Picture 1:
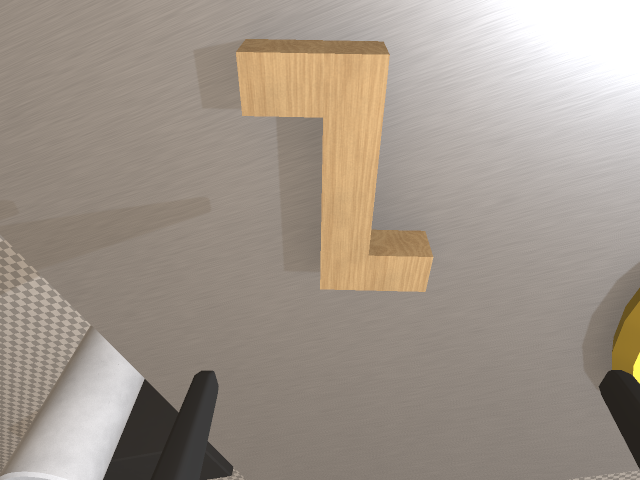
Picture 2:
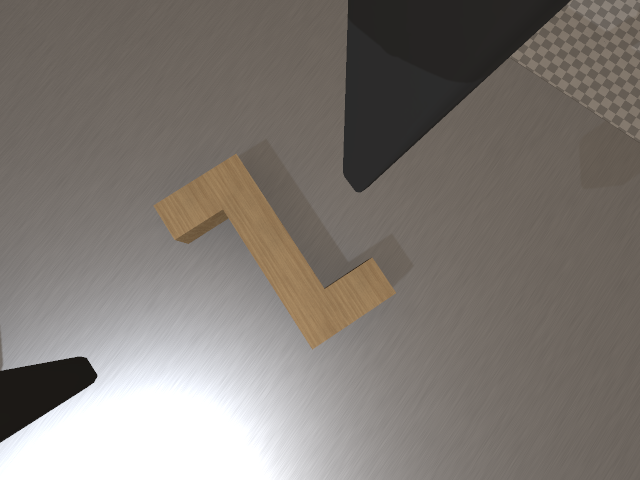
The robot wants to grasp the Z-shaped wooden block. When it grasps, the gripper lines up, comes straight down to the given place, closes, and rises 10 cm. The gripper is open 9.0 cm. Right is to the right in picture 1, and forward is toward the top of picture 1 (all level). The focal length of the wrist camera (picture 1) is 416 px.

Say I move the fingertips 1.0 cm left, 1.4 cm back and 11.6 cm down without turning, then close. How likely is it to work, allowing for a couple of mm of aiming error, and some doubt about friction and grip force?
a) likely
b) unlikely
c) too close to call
a
